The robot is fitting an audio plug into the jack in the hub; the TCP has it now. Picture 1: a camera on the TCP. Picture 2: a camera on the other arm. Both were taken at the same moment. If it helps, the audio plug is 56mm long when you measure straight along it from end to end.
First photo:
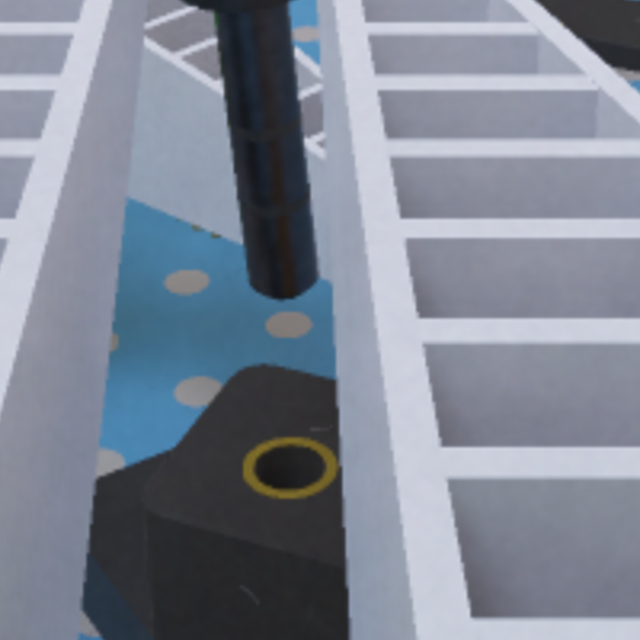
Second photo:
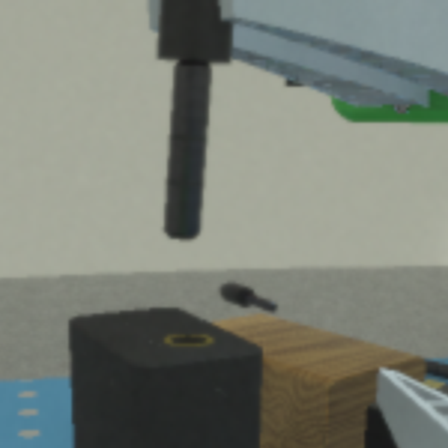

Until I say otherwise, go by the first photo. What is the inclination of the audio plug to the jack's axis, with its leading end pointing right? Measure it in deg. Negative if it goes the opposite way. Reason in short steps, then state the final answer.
Leading end at (284, 285)
20 mm back along its center line: (260, 85)
If it were straight, that would be at (274, 81)
The difference has a component of 14.4 px left
At about 11.77 px/mm, that's 14.4 / 11.77 = 1.2 mm
Its back end leans asin(1.2 / 20) = 3° that way, so its leading end points right
Answer: 3

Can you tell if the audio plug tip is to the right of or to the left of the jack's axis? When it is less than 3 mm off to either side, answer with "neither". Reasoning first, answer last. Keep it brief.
Leading end at (284, 285), jack at (289, 467)
Gap along the axis ≈ 18.1 mm
Pushed straight in, it lands at (293, 456)
Its miss has a component of 4.1 px right
Scale that way ≈ 10.92 px/mm
Offset = 4.1 / 10.92 = 0.4 mm
Answer: neither

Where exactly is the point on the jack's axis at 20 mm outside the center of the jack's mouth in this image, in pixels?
(280, 276)

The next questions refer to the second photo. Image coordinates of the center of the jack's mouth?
(188, 340)

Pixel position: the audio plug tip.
(181, 237)

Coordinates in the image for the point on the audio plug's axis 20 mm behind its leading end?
(189, 120)

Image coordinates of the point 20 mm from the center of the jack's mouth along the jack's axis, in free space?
(189, 226)

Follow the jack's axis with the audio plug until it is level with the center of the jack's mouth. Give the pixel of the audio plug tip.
(181, 341)
